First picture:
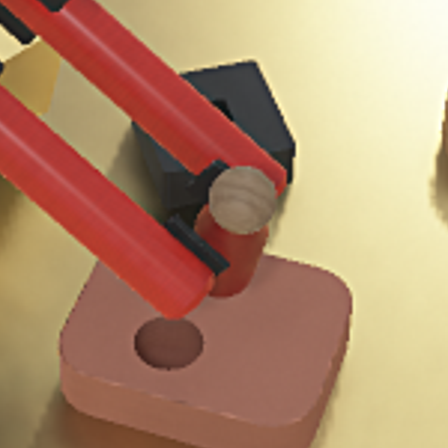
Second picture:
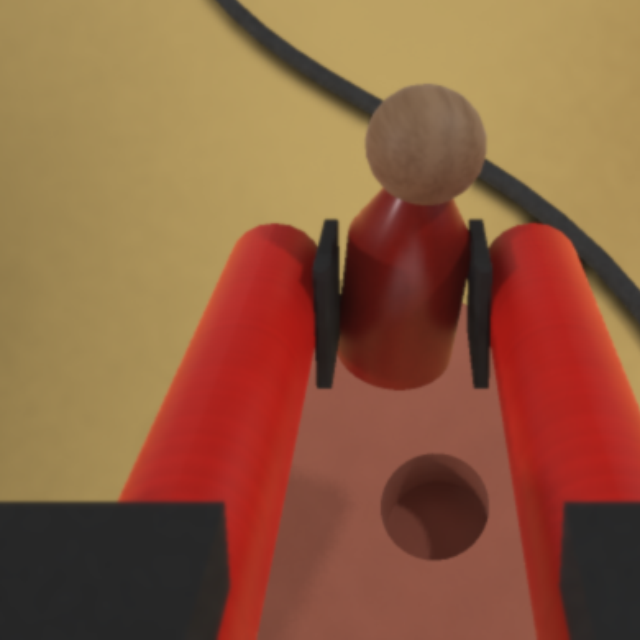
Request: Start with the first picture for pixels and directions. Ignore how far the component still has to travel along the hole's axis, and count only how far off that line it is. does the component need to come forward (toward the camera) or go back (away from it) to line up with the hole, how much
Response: back, 2 mm

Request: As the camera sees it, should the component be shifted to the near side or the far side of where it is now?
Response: the far side

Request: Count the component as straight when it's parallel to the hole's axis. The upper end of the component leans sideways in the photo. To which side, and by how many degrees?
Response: Right, 7.6°

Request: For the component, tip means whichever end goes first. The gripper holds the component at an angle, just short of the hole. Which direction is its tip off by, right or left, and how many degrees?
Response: Left, 7.6 degrees

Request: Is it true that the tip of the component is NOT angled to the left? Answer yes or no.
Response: no

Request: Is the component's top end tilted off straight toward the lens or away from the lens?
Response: Toward the lens, 16.9 degrees.

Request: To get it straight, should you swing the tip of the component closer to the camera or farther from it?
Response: closer

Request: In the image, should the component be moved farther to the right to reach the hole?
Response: No

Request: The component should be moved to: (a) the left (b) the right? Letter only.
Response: a
